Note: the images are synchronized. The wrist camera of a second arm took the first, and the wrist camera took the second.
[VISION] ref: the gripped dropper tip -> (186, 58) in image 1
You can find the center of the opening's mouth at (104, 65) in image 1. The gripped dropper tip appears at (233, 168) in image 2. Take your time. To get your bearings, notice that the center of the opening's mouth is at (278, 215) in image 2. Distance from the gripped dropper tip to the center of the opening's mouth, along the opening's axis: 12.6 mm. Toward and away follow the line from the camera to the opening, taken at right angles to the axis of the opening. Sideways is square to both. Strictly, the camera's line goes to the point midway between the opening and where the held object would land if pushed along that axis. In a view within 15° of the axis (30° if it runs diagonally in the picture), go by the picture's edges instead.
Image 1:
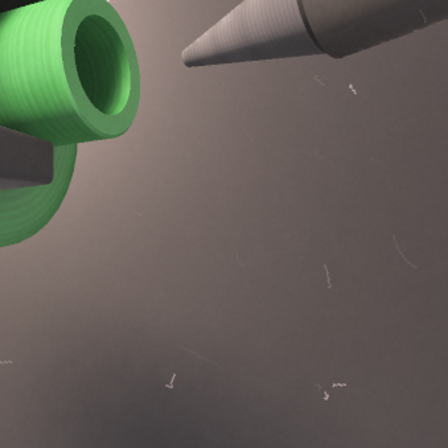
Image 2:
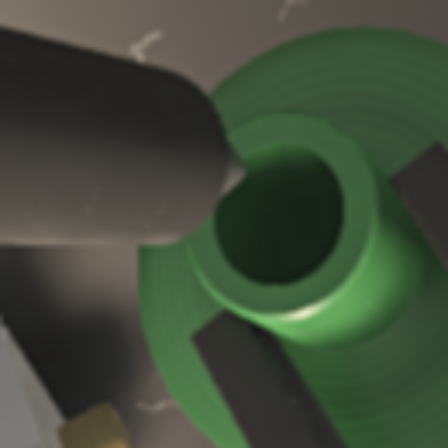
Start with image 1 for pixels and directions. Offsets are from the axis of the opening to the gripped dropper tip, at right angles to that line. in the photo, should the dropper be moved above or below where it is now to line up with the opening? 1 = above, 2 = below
1
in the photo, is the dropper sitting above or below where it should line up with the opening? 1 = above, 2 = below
2
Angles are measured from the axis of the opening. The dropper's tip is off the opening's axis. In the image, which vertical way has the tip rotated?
Down
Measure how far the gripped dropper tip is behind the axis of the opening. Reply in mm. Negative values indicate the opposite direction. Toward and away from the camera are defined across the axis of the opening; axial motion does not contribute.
1
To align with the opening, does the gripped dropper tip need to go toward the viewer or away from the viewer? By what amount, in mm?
Toward, 1 mm
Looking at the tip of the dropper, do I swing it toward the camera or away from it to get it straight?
Toward
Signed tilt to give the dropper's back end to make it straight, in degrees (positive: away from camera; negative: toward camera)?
+6°
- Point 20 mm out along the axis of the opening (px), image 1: (232, 39)
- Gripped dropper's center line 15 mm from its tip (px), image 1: (284, 18)
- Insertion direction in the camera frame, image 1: [-0.89, 0.00, 0.46]
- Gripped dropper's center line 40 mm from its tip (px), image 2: (46, 143)
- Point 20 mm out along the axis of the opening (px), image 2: (206, 165)
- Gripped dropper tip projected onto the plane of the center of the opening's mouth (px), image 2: (277, 199)
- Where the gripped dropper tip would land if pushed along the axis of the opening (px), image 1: (109, 74)
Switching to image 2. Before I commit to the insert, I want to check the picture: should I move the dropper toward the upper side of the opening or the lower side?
Move it toward the lower side in the picture.
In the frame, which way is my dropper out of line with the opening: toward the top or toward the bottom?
top
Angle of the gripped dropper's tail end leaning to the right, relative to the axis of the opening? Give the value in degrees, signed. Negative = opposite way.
0
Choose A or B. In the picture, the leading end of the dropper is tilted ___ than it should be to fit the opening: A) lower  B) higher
B
